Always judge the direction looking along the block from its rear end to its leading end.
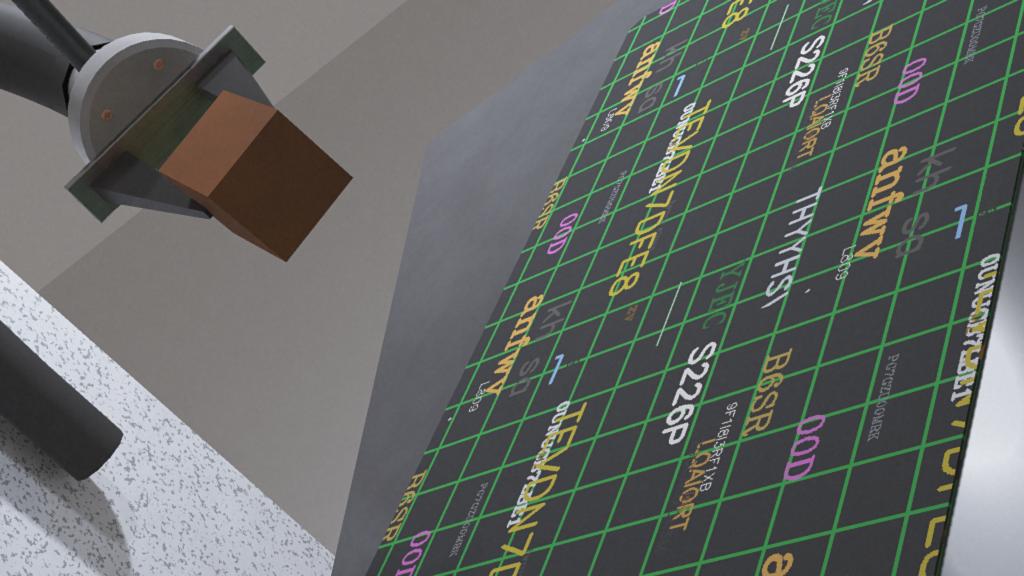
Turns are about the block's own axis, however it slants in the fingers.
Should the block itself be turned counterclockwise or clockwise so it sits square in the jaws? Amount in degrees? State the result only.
6° counterclockwise
